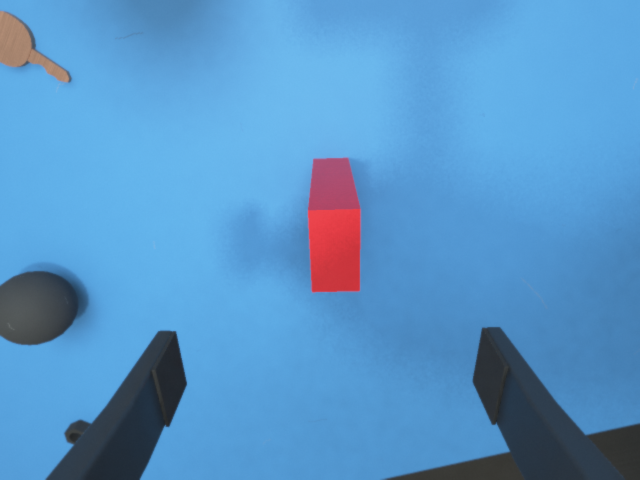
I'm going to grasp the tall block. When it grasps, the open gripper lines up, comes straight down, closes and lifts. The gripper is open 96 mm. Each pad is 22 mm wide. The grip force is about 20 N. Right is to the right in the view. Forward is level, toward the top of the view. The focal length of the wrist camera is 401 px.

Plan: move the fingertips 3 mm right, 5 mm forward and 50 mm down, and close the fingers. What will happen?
The fingers miss it, and close on air.

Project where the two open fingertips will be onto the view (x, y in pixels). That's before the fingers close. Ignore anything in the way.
(223, 270) and (444, 267)

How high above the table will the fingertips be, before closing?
98 mm

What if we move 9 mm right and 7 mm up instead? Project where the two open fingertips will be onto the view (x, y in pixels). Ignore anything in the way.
(204, 372) and (513, 370)

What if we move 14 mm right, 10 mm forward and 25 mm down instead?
(236, 292) and (495, 288)

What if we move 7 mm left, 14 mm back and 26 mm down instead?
(189, 341) and (429, 339)
